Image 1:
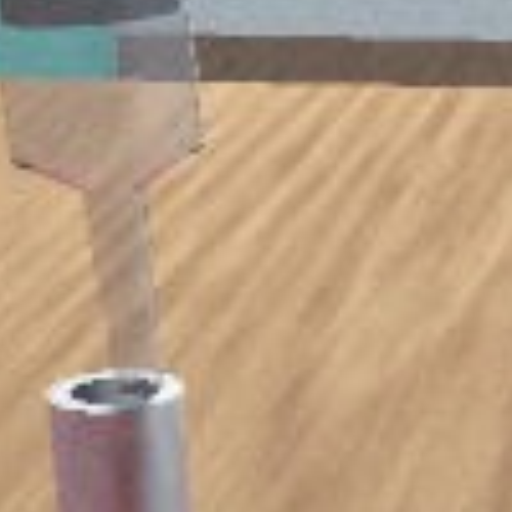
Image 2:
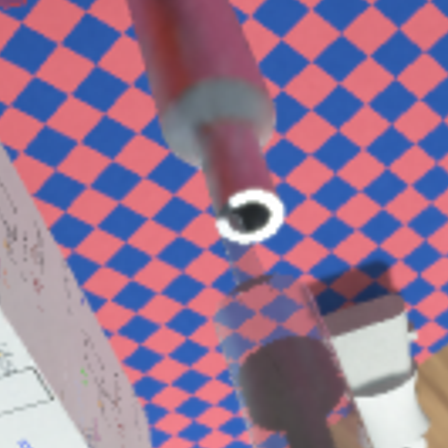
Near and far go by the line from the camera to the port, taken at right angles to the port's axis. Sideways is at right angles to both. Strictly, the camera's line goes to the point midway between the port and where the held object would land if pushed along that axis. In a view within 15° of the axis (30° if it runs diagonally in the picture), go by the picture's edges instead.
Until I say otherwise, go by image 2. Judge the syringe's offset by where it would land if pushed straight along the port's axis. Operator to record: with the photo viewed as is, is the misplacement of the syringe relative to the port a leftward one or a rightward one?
Leftward

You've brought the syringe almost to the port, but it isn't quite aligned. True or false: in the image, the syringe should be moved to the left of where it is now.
False

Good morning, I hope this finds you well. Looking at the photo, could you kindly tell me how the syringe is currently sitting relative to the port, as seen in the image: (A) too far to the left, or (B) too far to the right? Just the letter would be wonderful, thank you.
A

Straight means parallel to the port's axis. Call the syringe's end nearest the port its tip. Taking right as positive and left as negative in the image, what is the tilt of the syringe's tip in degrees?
-4°

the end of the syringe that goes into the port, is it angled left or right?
left

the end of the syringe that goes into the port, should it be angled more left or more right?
right
